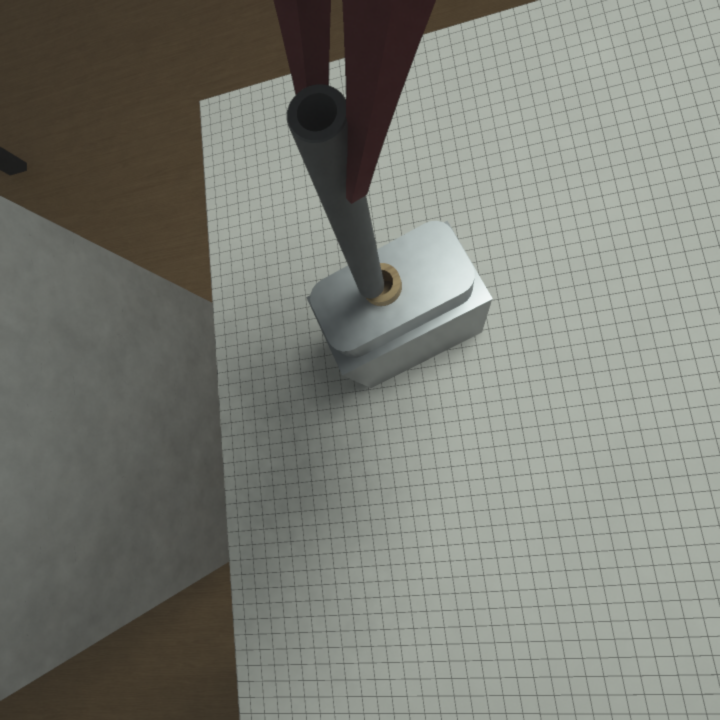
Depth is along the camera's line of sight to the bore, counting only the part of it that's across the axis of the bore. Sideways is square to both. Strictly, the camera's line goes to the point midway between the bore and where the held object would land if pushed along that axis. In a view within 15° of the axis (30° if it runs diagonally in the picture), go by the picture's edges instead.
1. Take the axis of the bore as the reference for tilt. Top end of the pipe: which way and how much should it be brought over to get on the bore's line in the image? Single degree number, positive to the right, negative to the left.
-4°
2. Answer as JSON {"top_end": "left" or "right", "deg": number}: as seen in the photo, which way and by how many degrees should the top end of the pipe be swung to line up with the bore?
{"top_end": "left", "deg": 4}
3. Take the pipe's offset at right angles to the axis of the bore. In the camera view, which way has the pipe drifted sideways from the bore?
To the left
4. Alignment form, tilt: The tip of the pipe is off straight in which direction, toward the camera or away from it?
The tip is off straight by 4° away from the camera.
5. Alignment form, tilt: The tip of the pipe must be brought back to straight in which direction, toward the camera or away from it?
The tip must be brought back 4° toward the camera.
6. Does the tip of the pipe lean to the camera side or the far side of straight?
It leans to the far side, by 4°.
